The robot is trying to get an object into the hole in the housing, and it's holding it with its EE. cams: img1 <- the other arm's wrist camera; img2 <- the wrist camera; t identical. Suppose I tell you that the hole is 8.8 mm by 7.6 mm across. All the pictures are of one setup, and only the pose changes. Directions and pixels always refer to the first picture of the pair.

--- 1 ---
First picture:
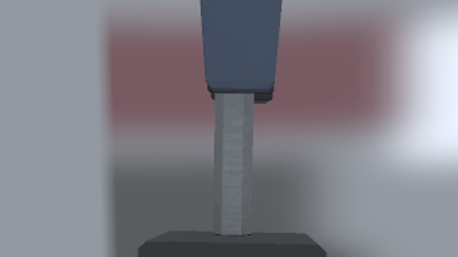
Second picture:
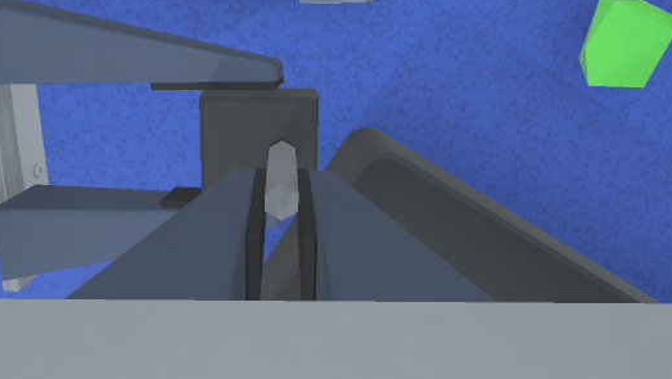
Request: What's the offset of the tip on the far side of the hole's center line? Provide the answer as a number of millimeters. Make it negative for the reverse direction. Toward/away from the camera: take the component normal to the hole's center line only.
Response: 0.0
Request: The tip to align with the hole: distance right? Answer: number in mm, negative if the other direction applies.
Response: 0.0
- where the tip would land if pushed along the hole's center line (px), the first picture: (231, 234)
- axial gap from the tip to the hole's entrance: 0.1 mm

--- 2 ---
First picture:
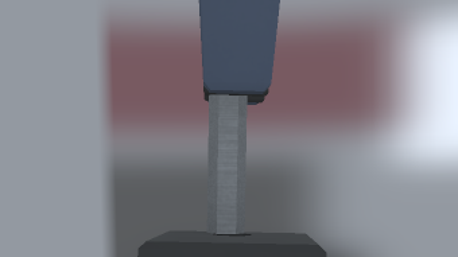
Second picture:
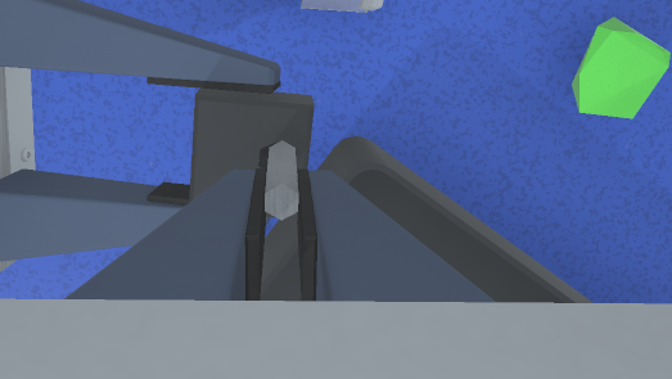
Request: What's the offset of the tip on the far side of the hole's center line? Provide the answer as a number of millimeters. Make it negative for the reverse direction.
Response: +2.3
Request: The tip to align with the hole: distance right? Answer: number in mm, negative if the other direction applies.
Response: +1.3
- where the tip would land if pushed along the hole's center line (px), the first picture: (225, 233)
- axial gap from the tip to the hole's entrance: 0.2 mm

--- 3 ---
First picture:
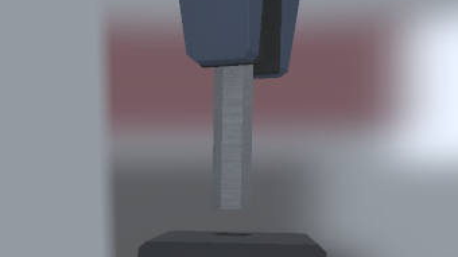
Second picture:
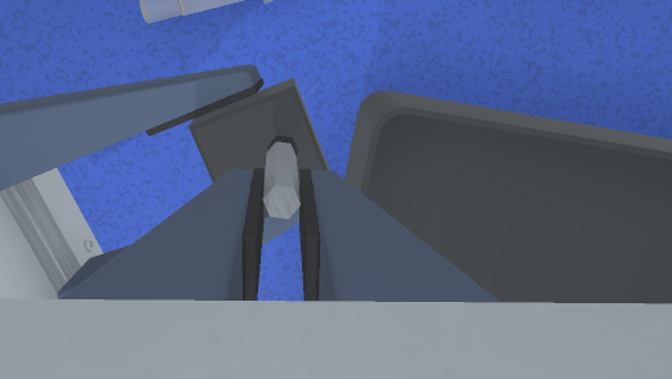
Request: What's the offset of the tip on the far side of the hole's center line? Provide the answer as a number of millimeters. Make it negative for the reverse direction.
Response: -0.2
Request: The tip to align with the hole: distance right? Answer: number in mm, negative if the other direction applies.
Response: +0.2
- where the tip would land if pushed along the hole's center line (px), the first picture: (230, 234)
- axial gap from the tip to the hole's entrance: 5.3 mm
